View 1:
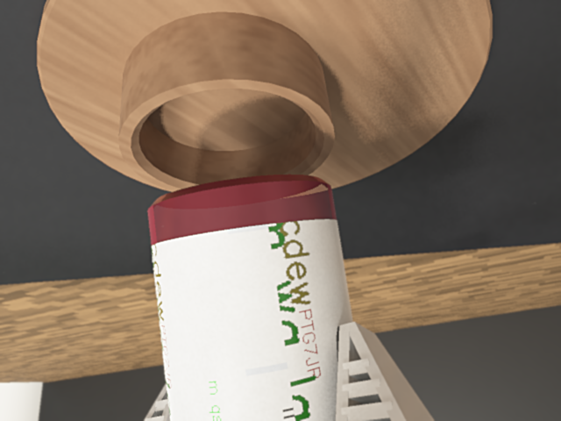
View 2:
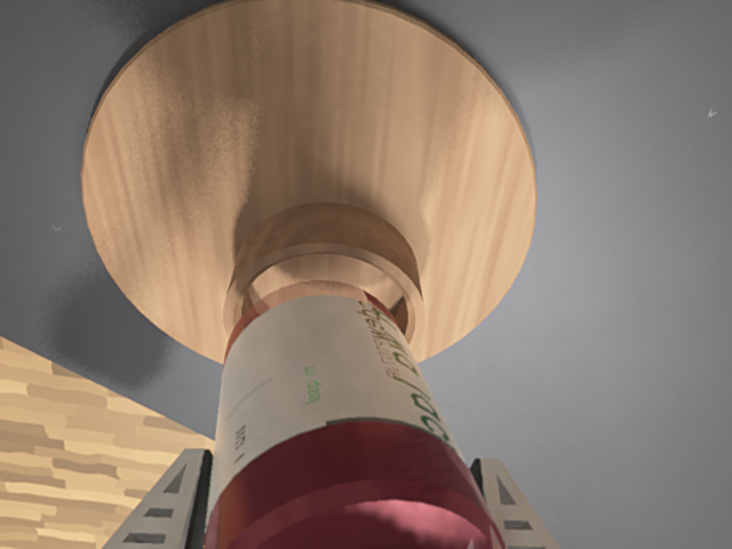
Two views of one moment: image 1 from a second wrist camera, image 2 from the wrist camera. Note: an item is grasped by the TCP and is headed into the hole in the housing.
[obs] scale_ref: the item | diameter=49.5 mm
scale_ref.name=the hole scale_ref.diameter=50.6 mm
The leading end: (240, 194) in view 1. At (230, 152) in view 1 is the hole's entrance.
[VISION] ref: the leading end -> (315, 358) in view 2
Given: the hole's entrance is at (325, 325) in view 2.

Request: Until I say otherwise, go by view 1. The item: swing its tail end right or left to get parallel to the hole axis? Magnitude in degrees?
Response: 4° left
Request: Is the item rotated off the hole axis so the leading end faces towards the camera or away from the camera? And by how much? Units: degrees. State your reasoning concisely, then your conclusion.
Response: If it were straight, the item would be seen about 64° from end-on
It's seen about 81° from end-on
Its tail end leans 81 - 64 = 17° away from the camera, so its leading end points towards the camera
Answer: 17° towards
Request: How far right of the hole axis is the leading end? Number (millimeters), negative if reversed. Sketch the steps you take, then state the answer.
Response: Leading end at (240, 194), hole at (230, 152)
Gap along the axis ≈ 14.2 mm
Pushed straight in, it lands at (237, 150)
Its miss has a component of 7.3 px right
Scale that way ≈ 3.47 px/mm
Offset = 7.3 / 3.47 = 2.1 mm
Answer: 2.1
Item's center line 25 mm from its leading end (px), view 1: (253, 285)
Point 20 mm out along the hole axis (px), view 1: (234, 215)
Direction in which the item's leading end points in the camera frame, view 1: [-0.14, -0.98, 0.11]
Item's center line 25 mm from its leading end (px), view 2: (325, 413)
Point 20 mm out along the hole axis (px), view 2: (322, 376)
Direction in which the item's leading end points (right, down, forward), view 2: [-0.18, -0.39, 0.90]
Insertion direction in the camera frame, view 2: [-0.02, -0.62, 0.78]
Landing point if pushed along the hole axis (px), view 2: (318, 323)
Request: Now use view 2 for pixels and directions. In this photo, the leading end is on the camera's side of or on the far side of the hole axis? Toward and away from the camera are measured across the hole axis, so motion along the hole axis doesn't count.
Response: Camera's side
